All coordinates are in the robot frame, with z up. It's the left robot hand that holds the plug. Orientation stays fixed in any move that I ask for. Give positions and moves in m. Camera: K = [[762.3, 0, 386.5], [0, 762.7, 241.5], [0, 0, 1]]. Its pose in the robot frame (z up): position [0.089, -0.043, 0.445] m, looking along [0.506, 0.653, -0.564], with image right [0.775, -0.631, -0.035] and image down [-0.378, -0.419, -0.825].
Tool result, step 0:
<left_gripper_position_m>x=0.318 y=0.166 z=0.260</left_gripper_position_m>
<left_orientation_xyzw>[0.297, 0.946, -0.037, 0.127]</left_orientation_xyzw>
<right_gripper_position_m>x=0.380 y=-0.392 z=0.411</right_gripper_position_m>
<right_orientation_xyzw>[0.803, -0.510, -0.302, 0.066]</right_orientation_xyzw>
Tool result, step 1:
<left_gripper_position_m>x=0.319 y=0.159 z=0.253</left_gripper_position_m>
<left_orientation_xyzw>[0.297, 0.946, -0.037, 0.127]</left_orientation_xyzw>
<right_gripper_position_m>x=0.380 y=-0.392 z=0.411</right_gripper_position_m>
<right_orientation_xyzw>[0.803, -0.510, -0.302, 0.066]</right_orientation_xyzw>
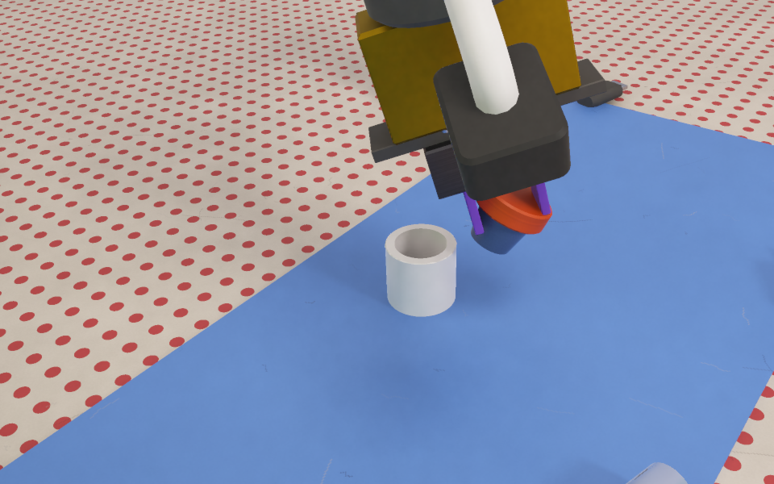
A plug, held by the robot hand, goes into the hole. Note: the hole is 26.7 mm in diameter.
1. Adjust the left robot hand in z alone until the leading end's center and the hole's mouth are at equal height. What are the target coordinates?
x=0.319 y=0.159 z=0.244
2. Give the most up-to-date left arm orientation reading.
[0.297, 0.946, -0.037, 0.127]
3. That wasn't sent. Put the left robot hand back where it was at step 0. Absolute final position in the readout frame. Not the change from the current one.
x=0.318 y=0.166 z=0.260
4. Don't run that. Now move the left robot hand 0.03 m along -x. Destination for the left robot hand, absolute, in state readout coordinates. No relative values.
x=0.289 y=0.159 z=0.253
